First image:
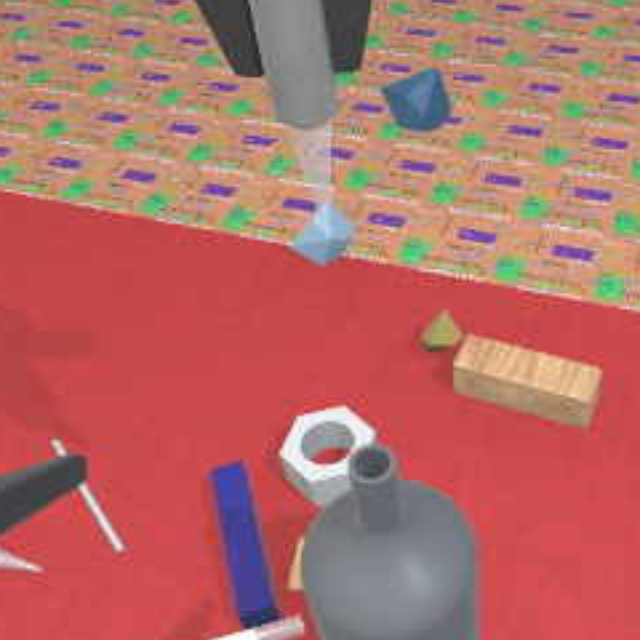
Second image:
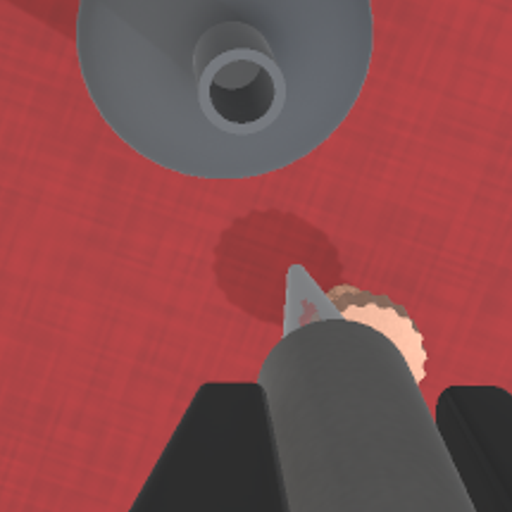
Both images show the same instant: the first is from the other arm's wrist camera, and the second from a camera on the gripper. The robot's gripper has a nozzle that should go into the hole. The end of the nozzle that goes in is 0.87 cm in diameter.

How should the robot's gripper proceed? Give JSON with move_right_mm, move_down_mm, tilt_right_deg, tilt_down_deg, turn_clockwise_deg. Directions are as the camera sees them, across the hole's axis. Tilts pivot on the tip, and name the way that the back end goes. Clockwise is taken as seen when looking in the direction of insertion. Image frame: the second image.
{"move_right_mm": 0.3, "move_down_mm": 0.3, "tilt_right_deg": 0, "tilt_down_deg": 0, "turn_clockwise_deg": 0}
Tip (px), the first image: (327, 226)
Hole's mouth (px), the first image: (372, 463)
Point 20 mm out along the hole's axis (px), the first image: (364, 421)
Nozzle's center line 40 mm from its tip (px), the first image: (295, 47)
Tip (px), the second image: (296, 272)
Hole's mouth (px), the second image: (242, 91)
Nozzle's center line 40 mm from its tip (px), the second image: (358, 468)
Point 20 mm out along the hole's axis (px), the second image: (250, 120)
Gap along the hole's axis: 86.8 mm
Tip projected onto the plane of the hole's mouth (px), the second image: (240, 89)
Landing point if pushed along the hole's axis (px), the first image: (370, 462)
